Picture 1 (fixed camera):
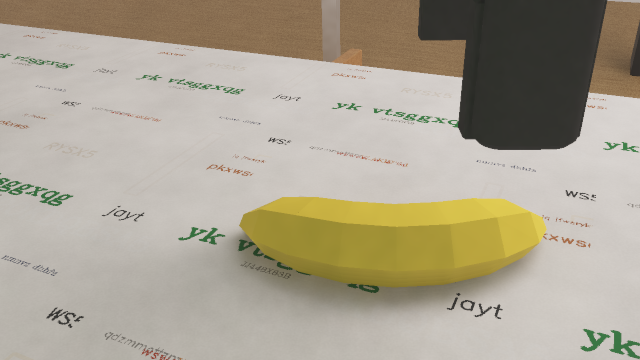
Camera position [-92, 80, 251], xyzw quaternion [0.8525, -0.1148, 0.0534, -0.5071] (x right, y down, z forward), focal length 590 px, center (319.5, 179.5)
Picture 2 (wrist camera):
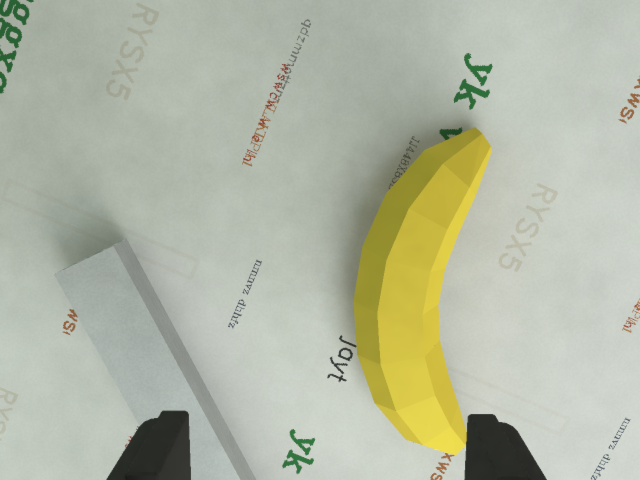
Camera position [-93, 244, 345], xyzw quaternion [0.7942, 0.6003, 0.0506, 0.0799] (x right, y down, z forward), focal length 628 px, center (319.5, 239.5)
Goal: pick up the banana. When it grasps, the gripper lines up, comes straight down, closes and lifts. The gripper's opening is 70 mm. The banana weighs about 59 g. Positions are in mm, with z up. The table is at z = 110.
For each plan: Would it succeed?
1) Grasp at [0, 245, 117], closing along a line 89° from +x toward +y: Yes
